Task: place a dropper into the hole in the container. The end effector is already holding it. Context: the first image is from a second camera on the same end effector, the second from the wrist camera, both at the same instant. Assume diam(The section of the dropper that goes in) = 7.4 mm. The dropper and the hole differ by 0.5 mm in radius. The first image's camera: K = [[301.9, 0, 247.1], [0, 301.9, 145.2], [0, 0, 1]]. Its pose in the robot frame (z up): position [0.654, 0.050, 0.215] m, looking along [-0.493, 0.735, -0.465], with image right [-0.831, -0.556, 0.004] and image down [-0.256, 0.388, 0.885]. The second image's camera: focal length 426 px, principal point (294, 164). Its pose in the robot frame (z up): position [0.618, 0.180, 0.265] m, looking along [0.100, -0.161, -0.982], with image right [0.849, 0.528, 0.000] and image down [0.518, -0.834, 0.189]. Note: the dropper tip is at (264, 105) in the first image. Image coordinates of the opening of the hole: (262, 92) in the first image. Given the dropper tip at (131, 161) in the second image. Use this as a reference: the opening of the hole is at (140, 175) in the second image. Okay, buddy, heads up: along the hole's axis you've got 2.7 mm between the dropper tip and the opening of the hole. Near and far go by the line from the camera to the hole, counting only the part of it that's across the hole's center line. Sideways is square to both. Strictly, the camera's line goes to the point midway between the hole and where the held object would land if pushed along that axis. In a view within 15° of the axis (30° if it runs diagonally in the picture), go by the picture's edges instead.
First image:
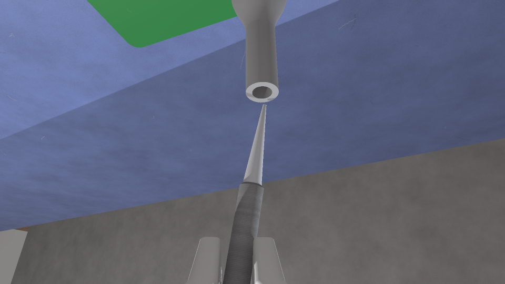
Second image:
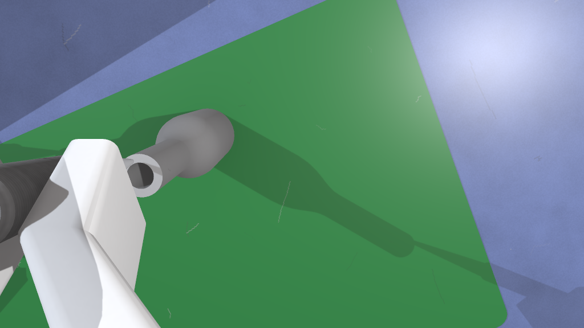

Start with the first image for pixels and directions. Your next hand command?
Tilt the dropper's rear end 10° right and 6° towards the camera, pivoting on its tip. Shift the dropper 1 mm left and 5 mm towards the camera. Then push it straight in.
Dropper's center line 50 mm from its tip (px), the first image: (246, 223)
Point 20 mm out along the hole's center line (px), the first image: (263, 134)
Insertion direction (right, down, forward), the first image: [0.00, -0.89, 0.46]
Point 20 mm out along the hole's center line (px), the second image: (113, 192)
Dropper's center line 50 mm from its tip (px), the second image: (72, 179)
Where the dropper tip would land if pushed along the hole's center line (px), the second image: (134, 159)
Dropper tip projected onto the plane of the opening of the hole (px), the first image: (264, 99)

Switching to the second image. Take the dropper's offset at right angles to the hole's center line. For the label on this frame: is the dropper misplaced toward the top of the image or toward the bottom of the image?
Top

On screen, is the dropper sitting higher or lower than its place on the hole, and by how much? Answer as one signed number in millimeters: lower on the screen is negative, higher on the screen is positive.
+5 mm
